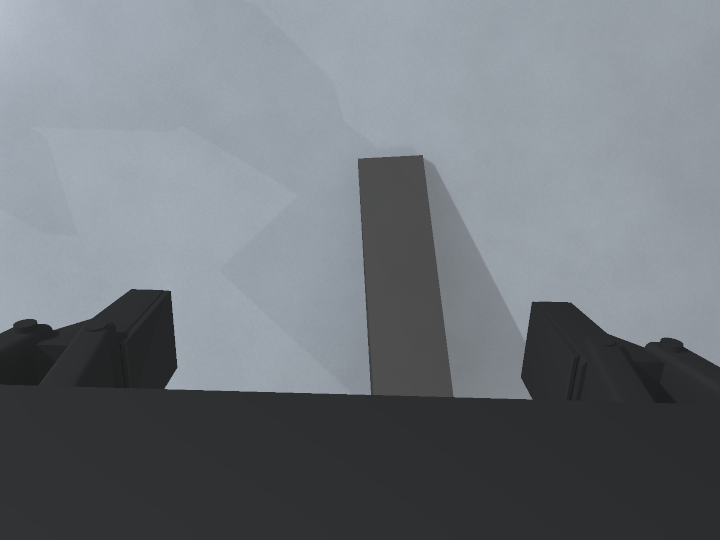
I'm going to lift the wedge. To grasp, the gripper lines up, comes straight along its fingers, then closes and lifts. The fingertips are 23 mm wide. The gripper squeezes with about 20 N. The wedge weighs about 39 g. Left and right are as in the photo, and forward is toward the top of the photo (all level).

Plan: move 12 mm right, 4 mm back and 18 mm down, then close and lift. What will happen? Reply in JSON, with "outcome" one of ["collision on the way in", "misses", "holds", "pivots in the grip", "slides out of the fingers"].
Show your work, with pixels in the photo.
Open fingertips: (232, 336) and (547, 345)
Their height above the table: 20 mm
Way in: clear.
The fingers overlap it by 25 mm from their tips.
Width at the pads: 21 mm
Once gripped, the pads press on it head-on.
Weight: about 39 g
Center of mass: (402, 324)
The pads can hold that.
Answer: {"outcome": "holds"}

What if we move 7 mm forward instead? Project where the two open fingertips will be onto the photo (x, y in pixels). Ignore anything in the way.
(174, 304) and (525, 315)

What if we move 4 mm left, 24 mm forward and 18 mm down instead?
(181, 244) and (495, 254)
